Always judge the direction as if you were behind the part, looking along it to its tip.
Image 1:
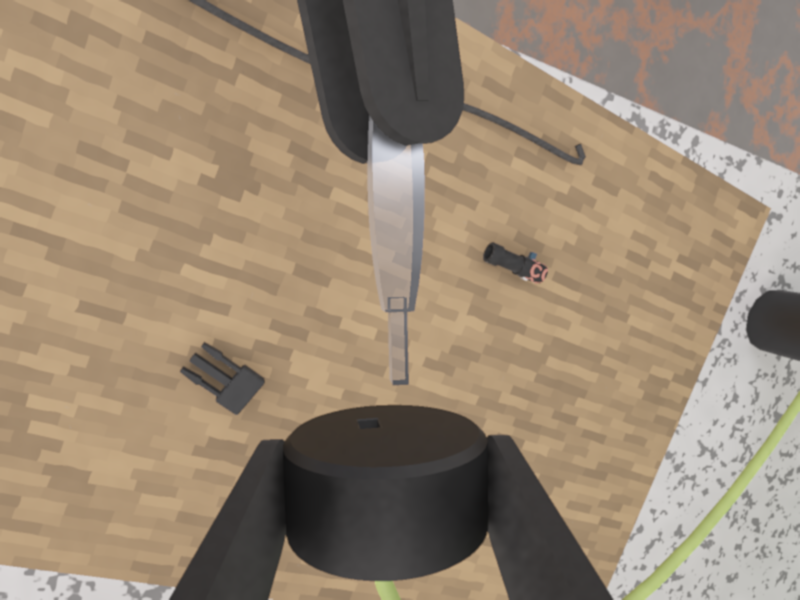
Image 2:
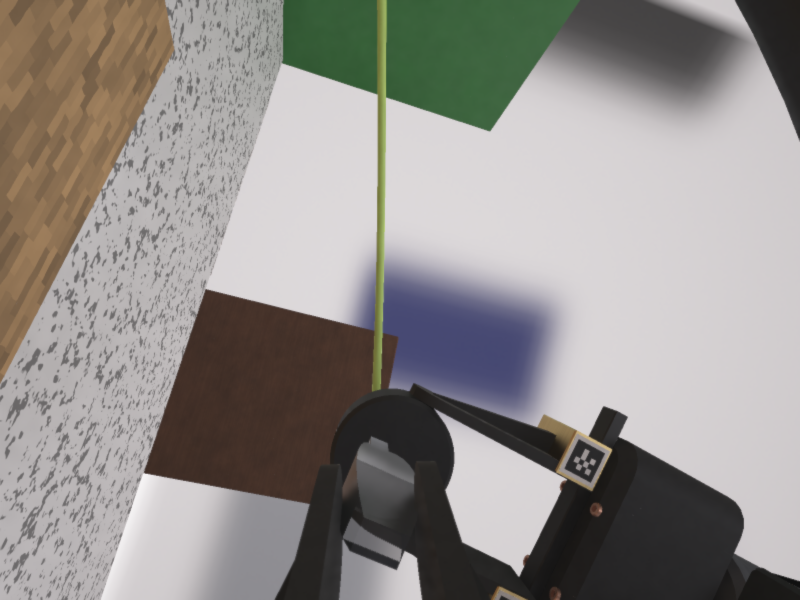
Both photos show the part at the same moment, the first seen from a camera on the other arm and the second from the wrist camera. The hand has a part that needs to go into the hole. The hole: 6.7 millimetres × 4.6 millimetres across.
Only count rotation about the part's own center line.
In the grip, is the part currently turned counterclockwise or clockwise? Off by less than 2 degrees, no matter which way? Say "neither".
clockwise
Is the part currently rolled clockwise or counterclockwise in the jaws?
clockwise
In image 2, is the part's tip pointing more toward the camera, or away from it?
away
